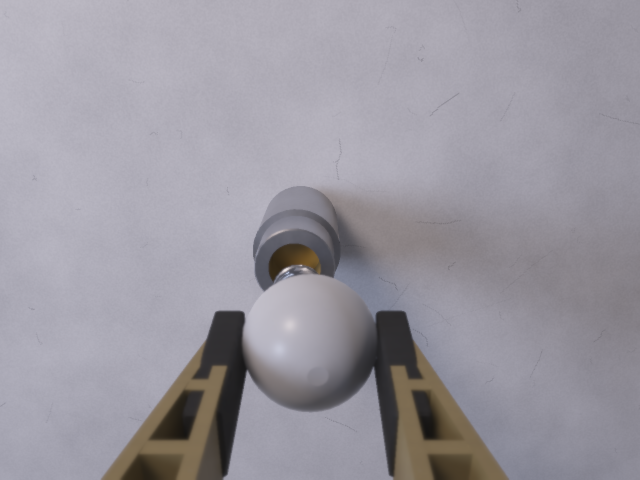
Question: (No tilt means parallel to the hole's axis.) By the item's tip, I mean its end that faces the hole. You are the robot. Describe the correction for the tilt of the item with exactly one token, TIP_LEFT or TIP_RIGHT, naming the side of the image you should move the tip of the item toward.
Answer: TIP_RIGHT

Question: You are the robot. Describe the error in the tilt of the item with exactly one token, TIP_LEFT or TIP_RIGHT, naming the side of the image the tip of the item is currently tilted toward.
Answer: TIP_LEFT

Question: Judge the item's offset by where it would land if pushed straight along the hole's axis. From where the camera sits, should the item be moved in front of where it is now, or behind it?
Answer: in front

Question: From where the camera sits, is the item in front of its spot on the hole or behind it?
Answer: behind

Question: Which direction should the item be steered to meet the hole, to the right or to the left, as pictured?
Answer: It should be steered to the left.
